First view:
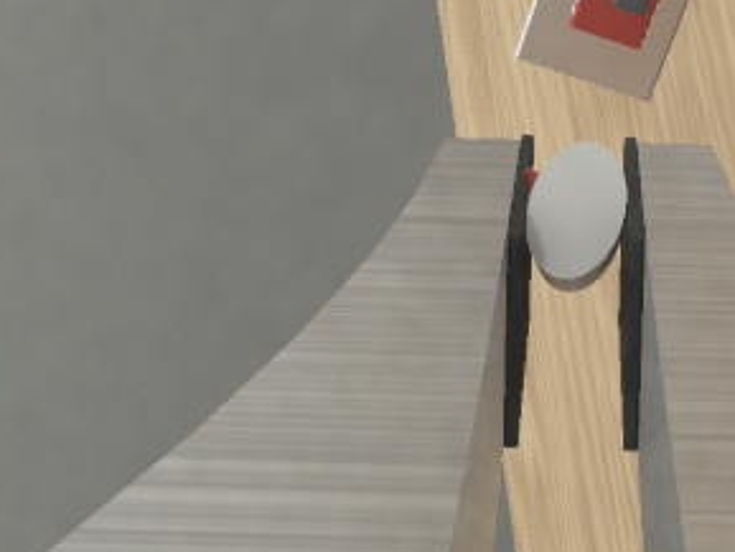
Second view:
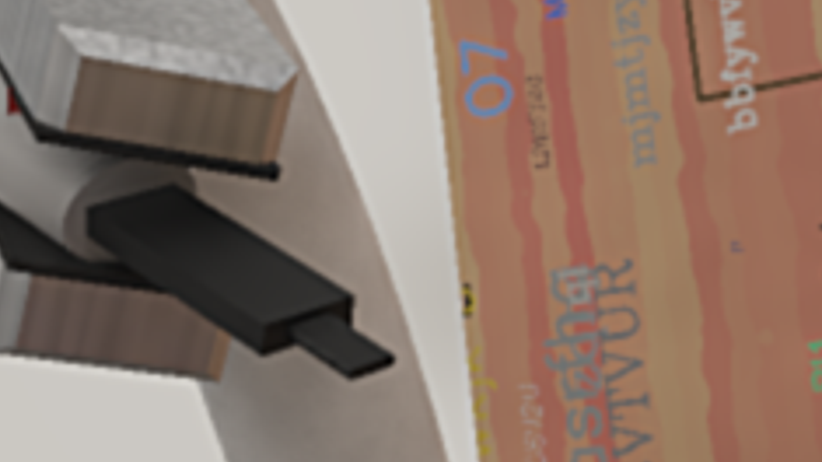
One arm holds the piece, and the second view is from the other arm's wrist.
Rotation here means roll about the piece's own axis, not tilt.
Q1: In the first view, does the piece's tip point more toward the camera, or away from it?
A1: Away
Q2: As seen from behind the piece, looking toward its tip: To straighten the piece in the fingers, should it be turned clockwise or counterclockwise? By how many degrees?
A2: Counterclockwise, 15 degrees
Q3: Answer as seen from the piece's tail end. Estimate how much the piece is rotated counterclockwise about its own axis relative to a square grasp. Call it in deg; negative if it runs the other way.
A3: -15
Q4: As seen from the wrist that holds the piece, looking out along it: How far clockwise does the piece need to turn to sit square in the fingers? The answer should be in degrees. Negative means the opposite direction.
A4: -15
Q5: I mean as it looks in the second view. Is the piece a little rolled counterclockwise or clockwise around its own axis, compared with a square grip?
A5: Counterclockwise
